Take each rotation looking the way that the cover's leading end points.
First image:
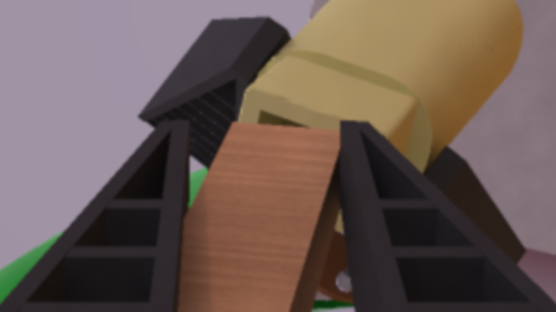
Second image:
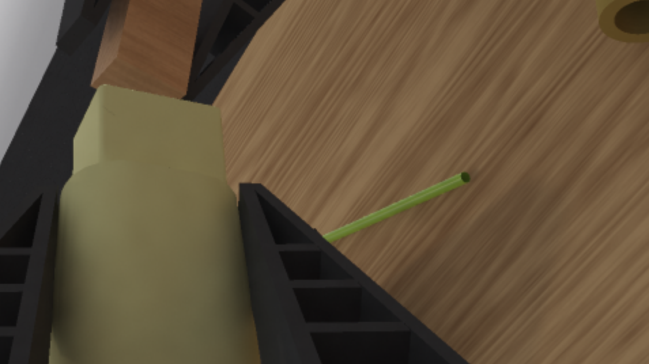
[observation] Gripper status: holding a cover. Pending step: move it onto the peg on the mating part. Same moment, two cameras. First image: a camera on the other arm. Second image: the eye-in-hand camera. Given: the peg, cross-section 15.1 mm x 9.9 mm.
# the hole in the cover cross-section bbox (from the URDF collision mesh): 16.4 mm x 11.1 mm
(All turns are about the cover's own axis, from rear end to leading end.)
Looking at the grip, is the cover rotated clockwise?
Yes

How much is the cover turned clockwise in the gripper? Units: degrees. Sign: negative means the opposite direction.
18
